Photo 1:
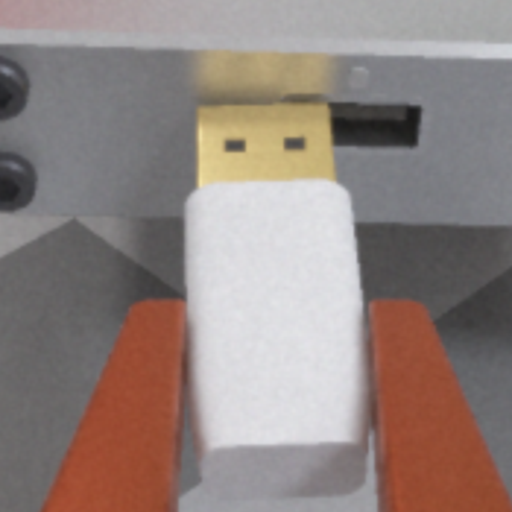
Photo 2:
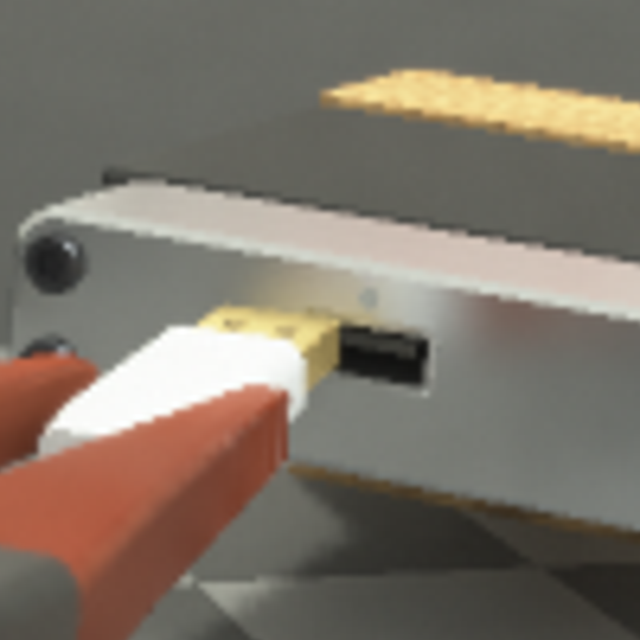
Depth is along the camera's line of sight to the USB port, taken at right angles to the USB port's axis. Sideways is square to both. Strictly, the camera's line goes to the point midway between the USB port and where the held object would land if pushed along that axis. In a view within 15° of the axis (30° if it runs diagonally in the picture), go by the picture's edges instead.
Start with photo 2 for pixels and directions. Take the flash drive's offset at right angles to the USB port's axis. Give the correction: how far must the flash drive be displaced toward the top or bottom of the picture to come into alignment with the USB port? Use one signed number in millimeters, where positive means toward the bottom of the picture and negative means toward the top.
+5.1 mm
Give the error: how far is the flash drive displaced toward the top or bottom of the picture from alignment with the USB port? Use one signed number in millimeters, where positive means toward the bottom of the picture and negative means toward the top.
-5.1 mm
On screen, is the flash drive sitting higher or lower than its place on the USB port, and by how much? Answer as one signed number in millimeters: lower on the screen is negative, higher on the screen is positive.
+5.1 mm
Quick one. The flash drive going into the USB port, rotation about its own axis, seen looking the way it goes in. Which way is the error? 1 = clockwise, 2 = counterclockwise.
2
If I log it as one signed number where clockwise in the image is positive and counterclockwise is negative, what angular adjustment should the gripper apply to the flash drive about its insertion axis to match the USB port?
2°
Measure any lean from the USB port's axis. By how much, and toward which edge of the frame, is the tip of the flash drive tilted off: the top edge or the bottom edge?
6° toward the top edge
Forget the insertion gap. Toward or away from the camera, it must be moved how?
Toward the camera
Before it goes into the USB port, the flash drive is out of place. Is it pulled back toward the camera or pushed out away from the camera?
Pushed out
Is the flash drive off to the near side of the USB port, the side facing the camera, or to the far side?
far
